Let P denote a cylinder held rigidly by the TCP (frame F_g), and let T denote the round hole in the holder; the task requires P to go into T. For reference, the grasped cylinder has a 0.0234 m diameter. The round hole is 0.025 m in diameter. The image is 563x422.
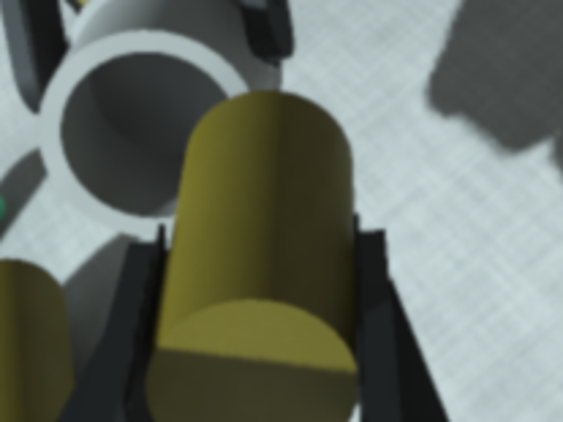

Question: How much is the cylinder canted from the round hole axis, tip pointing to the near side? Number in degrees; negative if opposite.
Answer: 6.2

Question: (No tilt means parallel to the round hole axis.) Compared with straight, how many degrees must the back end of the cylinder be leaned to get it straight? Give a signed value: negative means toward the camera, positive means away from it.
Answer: -6.2°
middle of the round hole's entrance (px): [150, 136]
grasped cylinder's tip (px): [270, 165]
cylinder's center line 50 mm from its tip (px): [254, 370]
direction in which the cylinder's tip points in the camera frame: [-0.09, -0.46, 0.88]
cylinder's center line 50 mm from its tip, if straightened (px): [245, 326]
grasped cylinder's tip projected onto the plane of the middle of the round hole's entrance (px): [271, 158]
